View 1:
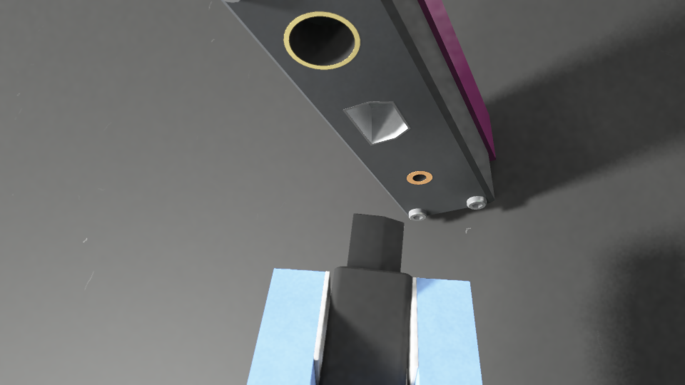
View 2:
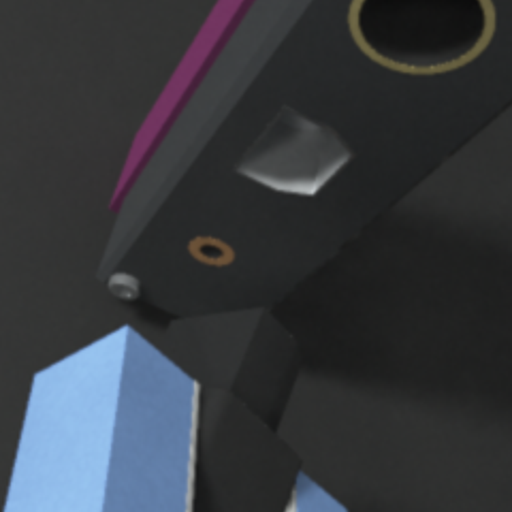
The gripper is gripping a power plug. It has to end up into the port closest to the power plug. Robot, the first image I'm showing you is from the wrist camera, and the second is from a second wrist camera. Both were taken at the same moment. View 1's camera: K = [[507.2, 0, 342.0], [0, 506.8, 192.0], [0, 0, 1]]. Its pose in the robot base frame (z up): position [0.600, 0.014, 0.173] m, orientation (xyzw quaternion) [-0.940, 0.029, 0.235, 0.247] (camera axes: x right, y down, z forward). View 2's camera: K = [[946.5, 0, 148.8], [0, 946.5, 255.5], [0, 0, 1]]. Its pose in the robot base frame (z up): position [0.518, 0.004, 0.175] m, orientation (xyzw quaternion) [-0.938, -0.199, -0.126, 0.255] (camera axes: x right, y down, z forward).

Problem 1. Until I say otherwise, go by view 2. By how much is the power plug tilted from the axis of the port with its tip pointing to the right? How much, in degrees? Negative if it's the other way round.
8
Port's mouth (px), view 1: (379, 122)
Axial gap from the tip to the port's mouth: 33 mm
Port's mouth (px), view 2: (295, 158)
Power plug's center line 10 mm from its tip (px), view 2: (216, 401)
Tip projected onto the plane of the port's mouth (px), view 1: (376, 123)
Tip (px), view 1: (378, 228)
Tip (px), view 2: (243, 339)
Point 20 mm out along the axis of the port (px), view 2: (269, 265)
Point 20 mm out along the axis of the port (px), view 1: (380, 183)

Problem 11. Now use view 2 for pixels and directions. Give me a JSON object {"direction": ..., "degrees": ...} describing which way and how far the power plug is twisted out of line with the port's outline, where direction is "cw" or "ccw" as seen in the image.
{"direction": "cw", "degrees": 26}
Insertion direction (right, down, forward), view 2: [0.27, -0.81, 0.52]
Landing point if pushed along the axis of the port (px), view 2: (289, 156)
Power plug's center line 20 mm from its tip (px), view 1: (370, 308)
